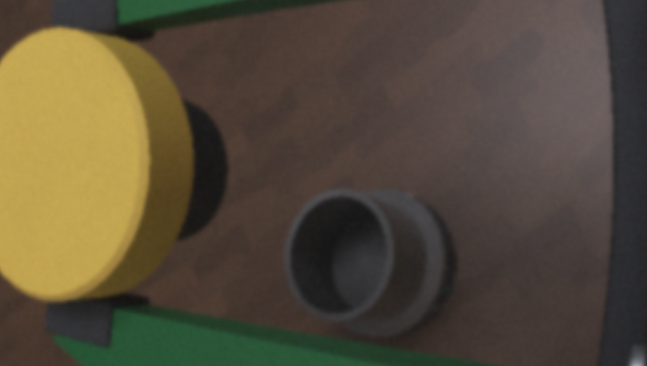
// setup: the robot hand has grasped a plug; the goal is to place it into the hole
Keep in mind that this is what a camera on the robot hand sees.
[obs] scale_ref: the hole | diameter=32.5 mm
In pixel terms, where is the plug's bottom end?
(173, 170)

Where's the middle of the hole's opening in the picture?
(337, 254)

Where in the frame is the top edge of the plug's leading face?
(179, 99)

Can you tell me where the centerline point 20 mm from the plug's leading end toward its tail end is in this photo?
(104, 166)

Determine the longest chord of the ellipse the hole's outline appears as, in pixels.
118

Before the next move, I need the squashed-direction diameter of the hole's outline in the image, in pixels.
96

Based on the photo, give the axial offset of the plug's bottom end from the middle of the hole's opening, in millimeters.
91.0

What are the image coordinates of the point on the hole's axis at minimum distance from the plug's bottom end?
(159, 222)

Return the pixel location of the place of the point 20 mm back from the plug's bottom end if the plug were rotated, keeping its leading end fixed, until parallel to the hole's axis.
(108, 153)

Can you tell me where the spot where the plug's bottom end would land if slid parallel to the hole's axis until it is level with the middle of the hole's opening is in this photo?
(347, 218)

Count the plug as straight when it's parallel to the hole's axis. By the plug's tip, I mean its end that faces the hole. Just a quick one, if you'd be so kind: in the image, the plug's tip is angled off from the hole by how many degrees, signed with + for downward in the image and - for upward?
-7°

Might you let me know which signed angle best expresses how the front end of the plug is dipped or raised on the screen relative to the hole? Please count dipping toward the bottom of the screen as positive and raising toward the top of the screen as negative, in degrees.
-7°
